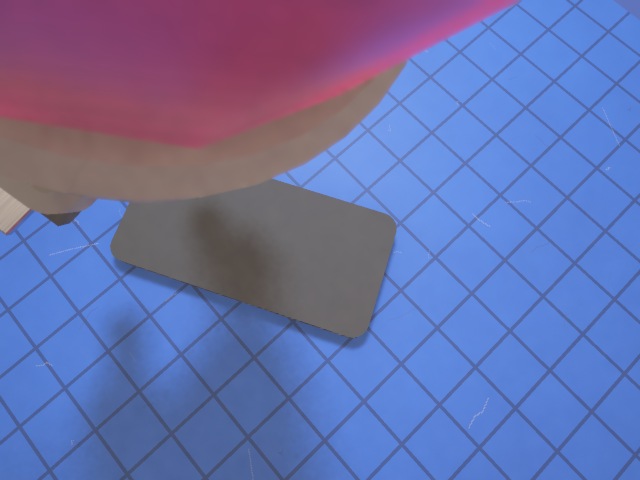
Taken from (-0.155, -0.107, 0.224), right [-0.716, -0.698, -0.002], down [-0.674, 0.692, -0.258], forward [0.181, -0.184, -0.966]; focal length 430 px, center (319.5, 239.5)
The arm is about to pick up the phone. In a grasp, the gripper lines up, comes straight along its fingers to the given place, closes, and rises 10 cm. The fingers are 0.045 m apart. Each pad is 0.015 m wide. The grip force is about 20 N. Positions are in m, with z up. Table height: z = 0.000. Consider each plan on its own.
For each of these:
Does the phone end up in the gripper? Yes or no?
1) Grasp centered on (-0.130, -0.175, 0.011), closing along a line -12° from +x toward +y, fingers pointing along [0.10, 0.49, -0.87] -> No
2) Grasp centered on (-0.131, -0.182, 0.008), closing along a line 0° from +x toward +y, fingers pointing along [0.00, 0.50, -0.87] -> No
